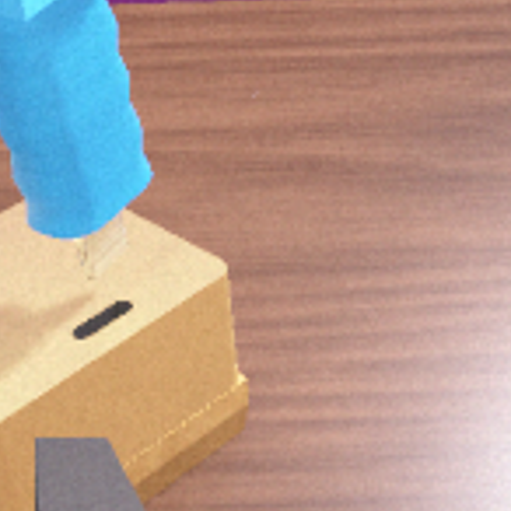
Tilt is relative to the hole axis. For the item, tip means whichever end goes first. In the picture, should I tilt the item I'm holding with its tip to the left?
Yes
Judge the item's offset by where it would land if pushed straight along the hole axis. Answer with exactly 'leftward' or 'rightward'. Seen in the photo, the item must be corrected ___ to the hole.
leftward
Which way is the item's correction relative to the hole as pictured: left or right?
Left
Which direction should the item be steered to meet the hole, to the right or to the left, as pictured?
It should be steered to the left.
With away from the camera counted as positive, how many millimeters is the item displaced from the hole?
7.4 mm
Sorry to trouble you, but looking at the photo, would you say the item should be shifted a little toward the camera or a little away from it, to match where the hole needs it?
toward
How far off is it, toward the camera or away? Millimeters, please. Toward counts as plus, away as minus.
-7.4 mm
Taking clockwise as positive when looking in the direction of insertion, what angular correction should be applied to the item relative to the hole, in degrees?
11°
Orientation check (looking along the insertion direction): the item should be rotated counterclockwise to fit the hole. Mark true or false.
False
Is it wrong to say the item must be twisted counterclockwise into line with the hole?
Yes
